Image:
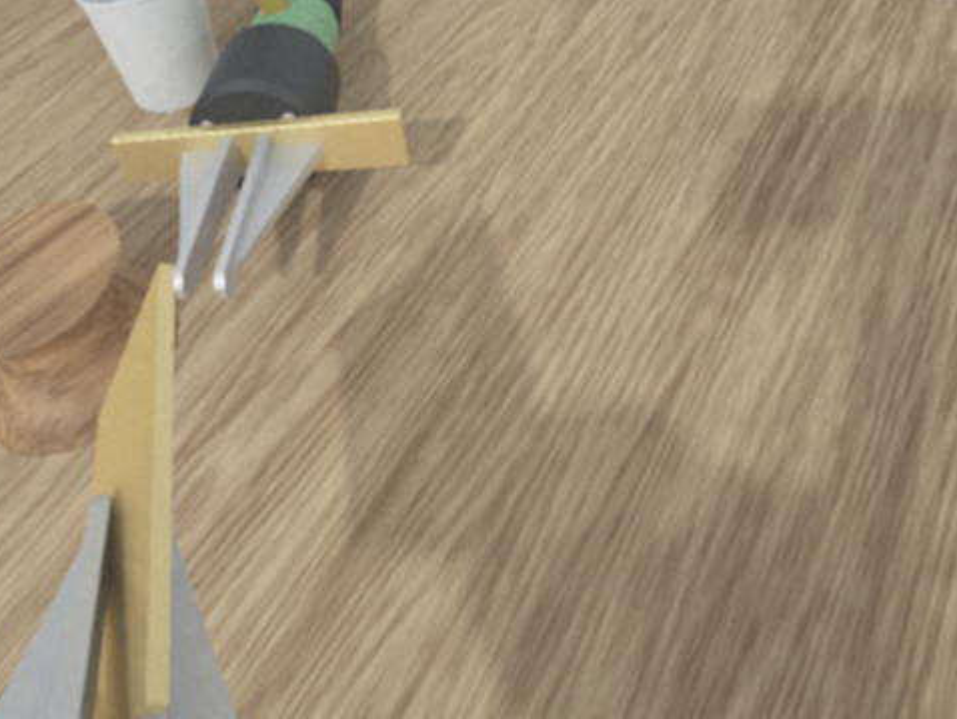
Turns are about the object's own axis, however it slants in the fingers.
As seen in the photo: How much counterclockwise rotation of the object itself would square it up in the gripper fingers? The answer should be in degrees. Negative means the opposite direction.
16
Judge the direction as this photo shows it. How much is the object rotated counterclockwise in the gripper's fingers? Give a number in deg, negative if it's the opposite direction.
-16
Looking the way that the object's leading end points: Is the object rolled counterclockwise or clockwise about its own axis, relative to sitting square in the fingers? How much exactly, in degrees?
Clockwise, 16°
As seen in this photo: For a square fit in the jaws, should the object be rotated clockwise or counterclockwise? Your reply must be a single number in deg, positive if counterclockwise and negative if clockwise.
16
